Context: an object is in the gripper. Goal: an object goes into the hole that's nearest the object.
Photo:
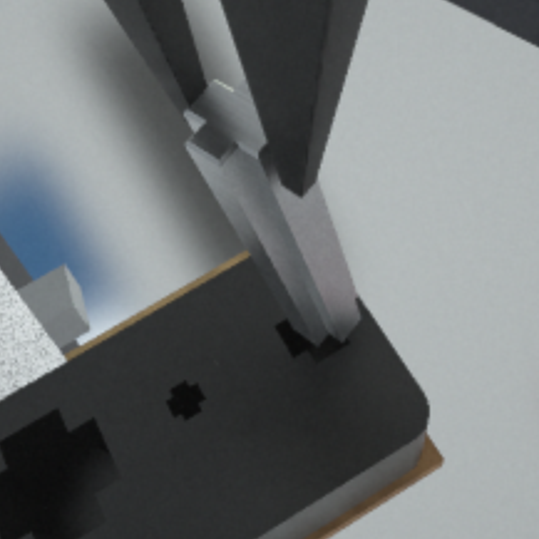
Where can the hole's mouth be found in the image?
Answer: (314, 323)
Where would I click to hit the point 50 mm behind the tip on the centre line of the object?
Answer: (295, 245)
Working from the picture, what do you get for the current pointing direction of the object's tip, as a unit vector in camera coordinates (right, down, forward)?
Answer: [0.21, 0.46, 0.86]
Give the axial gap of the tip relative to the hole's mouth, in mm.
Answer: 7.0 mm
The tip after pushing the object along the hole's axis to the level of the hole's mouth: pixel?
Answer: (328, 320)
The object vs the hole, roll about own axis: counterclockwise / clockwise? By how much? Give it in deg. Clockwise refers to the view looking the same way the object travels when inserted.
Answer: Counterclockwise, 21°
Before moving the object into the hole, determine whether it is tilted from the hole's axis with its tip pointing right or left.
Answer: Right
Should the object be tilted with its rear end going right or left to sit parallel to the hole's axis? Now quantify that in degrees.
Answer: Right, 5°
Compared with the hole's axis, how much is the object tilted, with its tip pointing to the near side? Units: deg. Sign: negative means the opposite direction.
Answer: 3
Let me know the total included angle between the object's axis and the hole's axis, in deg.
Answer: 5°
